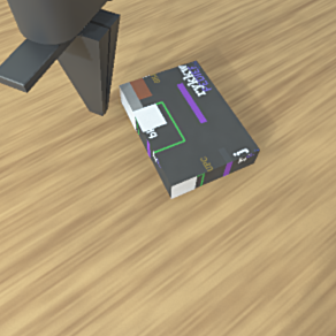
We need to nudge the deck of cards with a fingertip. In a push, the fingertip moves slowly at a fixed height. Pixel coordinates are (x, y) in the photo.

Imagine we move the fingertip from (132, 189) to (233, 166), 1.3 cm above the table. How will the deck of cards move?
It slides, and turns counterclockwise by about 40° (seen from above).

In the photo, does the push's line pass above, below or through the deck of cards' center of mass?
Below it

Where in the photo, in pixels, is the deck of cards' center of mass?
(184, 123)
